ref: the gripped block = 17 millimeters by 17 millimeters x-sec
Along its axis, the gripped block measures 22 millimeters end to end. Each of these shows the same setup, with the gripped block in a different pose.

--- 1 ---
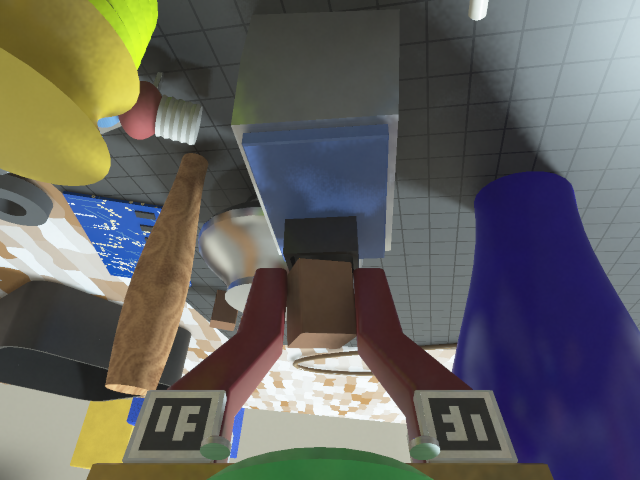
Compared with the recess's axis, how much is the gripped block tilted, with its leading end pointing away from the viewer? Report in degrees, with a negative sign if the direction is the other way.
-3.8

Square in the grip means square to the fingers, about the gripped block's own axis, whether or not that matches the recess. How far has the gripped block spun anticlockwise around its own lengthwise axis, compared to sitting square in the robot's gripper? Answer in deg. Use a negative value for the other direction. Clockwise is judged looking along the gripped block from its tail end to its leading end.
-17.9

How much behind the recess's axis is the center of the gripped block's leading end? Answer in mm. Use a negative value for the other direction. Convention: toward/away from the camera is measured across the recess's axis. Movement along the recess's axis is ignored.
-1.0

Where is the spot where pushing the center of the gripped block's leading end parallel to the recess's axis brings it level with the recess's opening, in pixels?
(317, 267)

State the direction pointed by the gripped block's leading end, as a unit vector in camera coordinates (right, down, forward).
[-0.06, -0.89, 0.44]

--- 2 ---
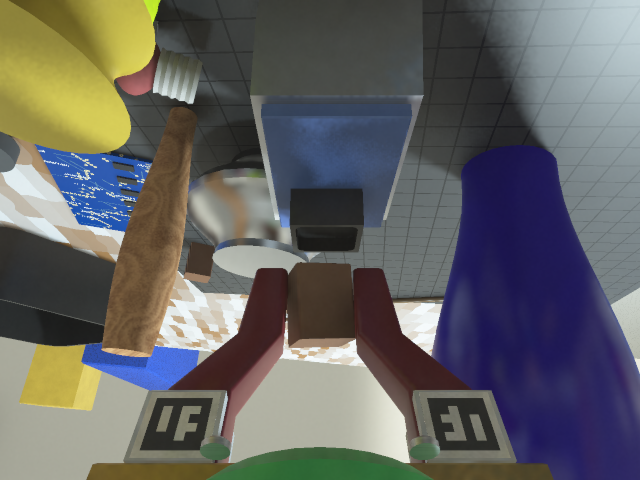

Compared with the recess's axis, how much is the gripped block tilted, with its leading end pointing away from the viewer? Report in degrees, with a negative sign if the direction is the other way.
-2.8

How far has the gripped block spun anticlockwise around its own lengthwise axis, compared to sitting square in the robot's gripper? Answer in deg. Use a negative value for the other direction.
-15.4

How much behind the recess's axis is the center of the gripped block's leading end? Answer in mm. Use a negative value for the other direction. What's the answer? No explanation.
0.9

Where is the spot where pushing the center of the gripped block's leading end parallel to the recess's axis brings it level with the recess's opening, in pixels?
(317, 240)

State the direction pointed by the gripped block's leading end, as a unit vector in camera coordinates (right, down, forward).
[-0.06, -0.93, 0.35]

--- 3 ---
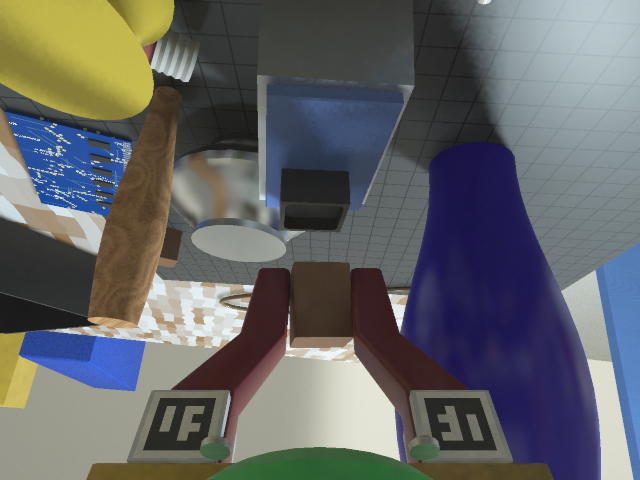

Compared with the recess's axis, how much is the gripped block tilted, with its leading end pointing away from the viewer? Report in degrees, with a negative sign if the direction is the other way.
-0.3

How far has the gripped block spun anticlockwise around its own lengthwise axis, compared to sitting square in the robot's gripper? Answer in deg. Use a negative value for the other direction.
-8.7

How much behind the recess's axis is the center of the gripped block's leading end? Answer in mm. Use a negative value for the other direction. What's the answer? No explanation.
-5.1

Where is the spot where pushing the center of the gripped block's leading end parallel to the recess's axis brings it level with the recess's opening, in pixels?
(317, 211)

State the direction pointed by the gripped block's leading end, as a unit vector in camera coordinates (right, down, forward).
[-0.03, -0.92, 0.39]

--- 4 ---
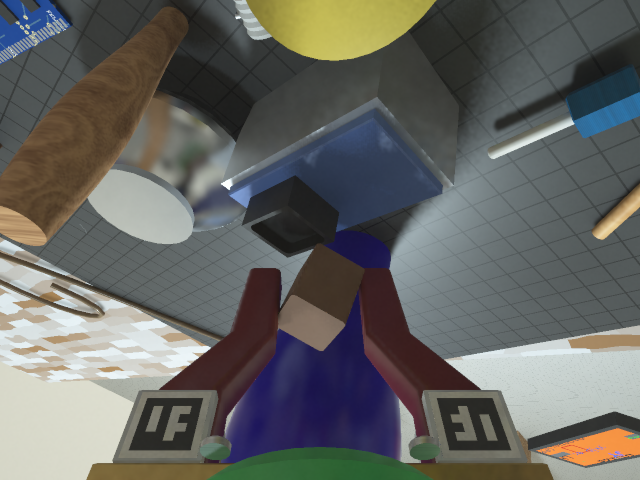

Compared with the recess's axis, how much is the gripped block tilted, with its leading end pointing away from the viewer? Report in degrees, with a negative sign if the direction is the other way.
14.6

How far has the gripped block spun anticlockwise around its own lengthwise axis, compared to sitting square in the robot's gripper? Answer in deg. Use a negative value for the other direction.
-24.5

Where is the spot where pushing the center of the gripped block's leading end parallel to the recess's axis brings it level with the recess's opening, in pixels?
(336, 240)

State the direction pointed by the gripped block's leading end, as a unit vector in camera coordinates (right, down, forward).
[0.31, -0.61, 0.73]

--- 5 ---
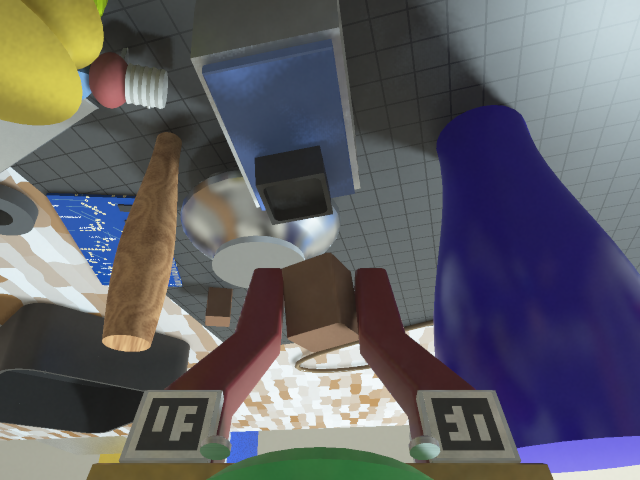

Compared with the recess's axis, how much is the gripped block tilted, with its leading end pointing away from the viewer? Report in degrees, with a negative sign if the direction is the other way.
-2.2

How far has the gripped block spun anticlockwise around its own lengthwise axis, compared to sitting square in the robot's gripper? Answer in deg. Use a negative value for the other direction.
26.5

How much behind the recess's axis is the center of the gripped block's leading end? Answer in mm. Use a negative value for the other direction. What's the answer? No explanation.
4.3

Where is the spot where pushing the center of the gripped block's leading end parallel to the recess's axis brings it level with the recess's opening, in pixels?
(309, 207)

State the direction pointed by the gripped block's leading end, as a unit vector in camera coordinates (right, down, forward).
[-0.12, -0.84, 0.53]
